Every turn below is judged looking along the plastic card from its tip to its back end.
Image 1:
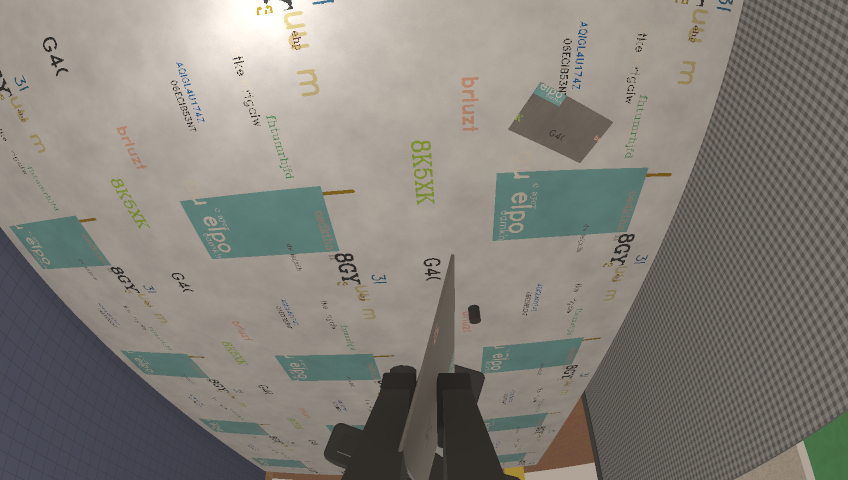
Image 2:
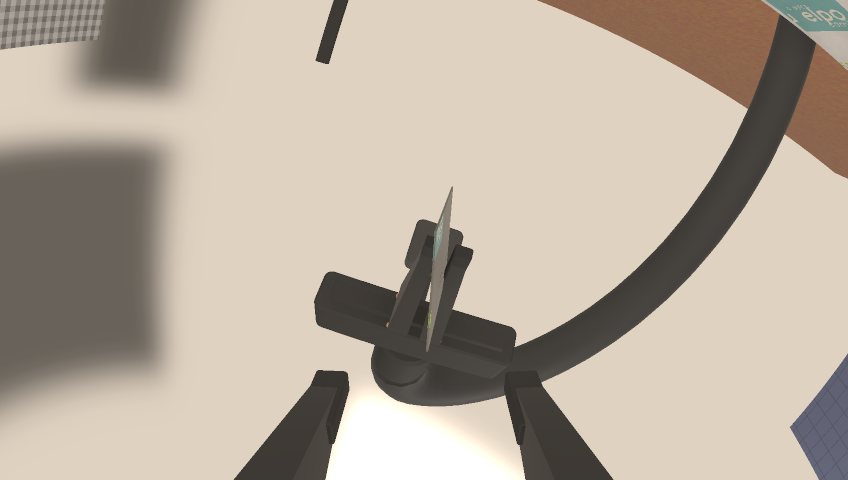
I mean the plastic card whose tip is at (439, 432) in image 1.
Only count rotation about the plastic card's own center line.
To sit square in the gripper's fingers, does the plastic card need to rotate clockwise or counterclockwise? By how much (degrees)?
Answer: Clockwise, 13°
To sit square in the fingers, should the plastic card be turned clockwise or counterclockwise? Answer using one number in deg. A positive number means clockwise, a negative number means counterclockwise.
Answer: 13
